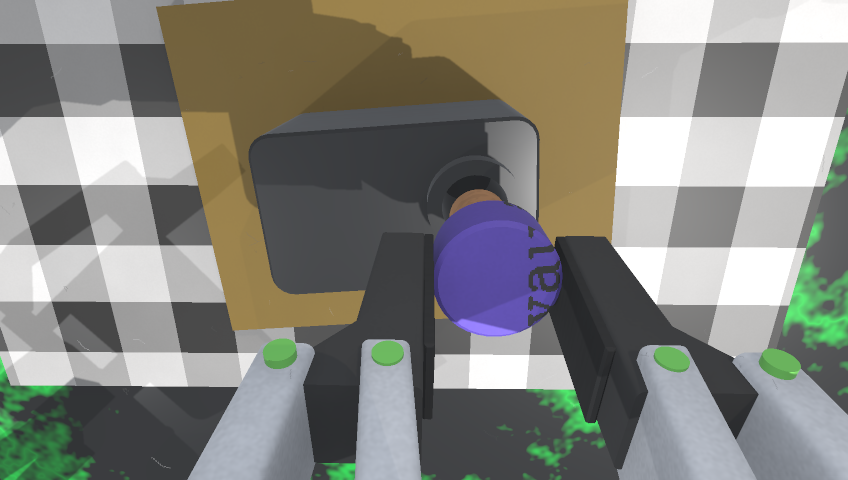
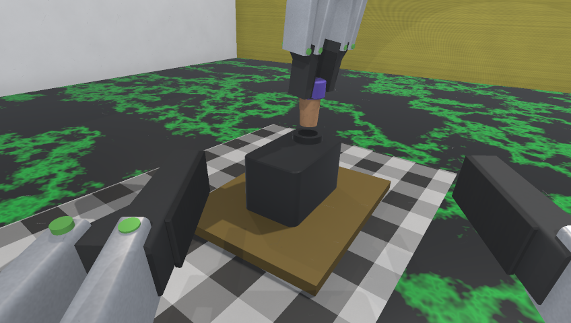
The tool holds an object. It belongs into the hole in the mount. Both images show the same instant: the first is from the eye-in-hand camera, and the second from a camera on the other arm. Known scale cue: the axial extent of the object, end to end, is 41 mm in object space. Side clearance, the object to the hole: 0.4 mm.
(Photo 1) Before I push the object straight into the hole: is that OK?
Yes. It's lined up and straight, so push it straight in.
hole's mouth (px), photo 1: (475,207)
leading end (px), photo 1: (477,216)
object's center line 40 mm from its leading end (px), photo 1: (497,281)
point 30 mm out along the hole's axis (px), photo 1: (486,246)
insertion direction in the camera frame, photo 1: [0.01, -0.35, 0.93]
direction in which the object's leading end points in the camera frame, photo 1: [0.01, -0.36, 0.93]
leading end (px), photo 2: (308,124)
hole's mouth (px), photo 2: (307,132)
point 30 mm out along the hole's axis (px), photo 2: (309,100)
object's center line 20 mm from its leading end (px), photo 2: (309,102)
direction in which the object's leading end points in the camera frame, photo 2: [-0.03, 0.92, 0.40]
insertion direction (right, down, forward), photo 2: [-0.03, 0.92, 0.40]
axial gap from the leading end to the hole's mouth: 8 mm
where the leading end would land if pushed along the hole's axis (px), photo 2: (307,132)
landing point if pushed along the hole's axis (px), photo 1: (475,207)
